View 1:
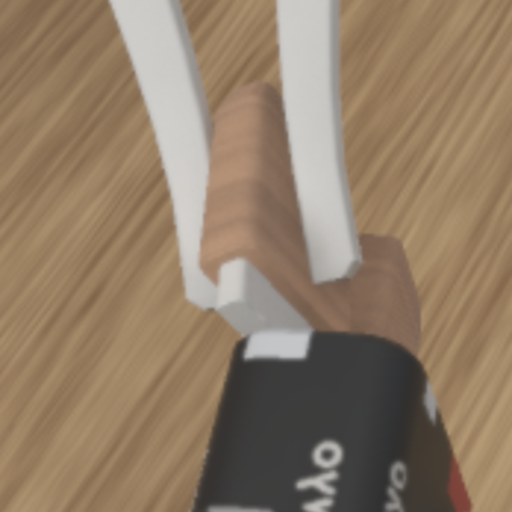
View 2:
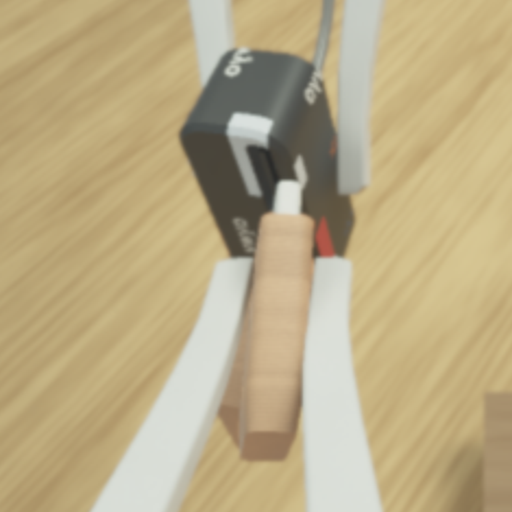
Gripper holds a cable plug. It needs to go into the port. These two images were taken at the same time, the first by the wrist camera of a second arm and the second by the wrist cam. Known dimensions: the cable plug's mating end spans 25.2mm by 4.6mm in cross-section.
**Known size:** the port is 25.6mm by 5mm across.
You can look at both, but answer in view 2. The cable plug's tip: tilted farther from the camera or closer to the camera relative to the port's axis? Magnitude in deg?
closer, 4 degrees
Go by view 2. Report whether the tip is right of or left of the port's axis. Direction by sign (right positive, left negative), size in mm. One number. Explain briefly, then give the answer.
Tip at (284, 209), port at (270, 184)
Gap along the axis ≈ 4.7 mm
Pushed straight in, it lands at (292, 191)
Its miss has a component of 22.8 px right
Scale that way ≈ 4.66 px/mm
Offset = 22.8 / 4.66 = 4.9 mm
So: 4.9
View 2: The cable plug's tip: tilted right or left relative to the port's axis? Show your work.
Tip at (284, 209)
30 mm back along its center line: (273, 354)
If it were straight, that would be at (231, 341)
The difference has a component of 44.6 px right
At about 5.33 px/mm, that's 44.6 / 5.33 = 8.4 mm
Its tail end leans asin(8.4 / 30) = 16° that way, so its tip points left
So: left
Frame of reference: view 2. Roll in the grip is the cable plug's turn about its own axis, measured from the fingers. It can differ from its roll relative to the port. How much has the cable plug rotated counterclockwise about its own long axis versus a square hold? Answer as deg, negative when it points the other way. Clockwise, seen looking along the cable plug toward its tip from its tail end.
-11
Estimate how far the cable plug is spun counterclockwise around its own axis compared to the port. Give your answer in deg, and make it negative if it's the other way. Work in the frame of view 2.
-18
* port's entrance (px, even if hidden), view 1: (299, 379)
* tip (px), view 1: (276, 351)
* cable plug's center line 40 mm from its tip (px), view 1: (284, 162)
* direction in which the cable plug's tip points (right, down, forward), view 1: [0.11, 0.71, -0.70]
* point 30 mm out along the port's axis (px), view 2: (216, 310)
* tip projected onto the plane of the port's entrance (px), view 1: (269, 381)
